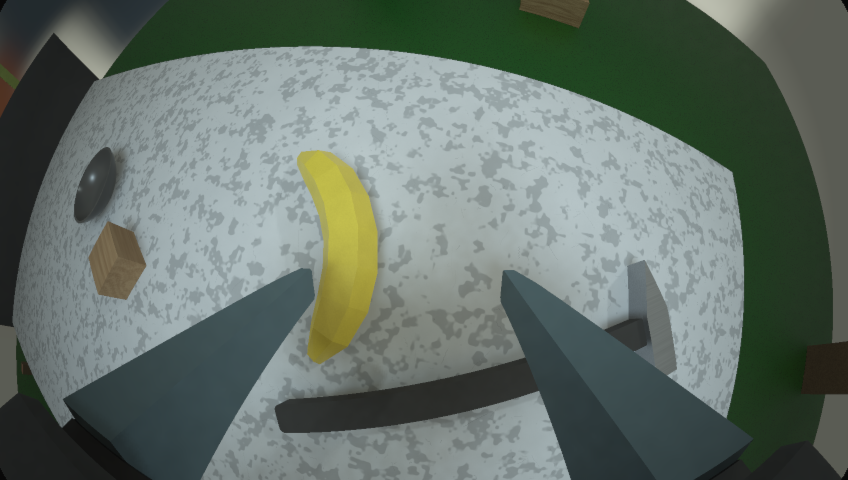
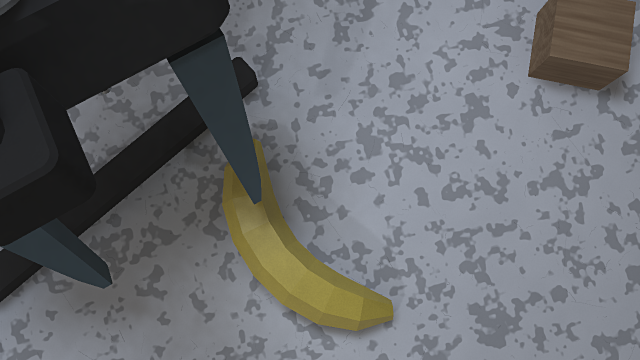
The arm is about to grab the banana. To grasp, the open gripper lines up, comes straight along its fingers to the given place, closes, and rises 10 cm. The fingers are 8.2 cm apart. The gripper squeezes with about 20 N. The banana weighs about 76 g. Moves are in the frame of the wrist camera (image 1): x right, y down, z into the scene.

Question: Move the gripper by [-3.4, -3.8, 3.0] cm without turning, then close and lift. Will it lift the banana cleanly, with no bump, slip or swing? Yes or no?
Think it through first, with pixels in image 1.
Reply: Open fingertips: [278, 206] and [422, 203]
Their height above the table: 3.4 cm
Way in: clear.
Between the pads: nothing. They close 0.2 cm short of it.
Answer: No

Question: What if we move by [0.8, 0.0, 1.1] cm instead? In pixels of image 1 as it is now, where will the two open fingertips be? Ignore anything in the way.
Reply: [336, 280] and [511, 281]
